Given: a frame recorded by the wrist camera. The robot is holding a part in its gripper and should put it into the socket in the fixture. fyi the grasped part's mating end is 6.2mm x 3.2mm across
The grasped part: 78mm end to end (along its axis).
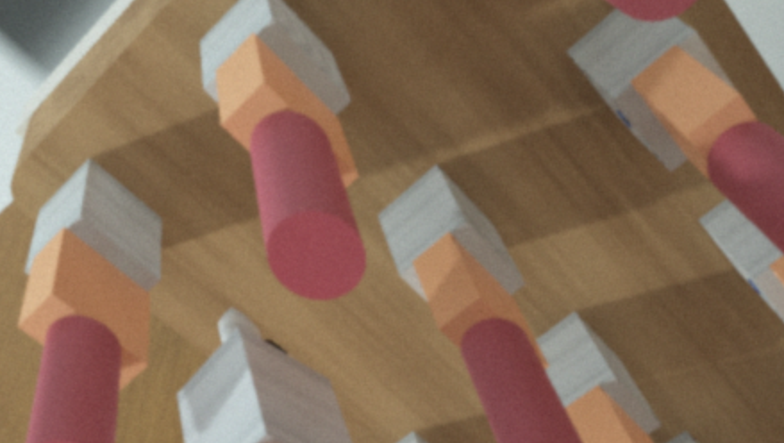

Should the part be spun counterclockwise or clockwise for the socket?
Clockwise
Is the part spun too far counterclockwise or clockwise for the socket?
Counterclockwise
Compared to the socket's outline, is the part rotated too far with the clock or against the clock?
against
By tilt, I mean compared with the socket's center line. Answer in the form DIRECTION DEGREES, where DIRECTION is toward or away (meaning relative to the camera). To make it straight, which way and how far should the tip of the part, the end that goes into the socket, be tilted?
away 3
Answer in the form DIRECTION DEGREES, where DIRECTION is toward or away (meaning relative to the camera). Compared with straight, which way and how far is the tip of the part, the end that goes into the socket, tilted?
toward 3
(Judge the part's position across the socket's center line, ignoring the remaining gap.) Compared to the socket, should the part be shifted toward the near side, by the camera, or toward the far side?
Toward the far side, 28 mm.
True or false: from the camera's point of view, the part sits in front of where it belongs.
True
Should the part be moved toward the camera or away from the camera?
away from the camera
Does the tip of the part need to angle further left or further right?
Further right
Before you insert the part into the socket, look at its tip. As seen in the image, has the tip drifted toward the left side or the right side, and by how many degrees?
The left side, 5 degrees
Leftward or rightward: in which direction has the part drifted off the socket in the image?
Leftward
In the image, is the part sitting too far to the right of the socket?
No
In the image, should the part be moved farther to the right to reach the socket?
Yes
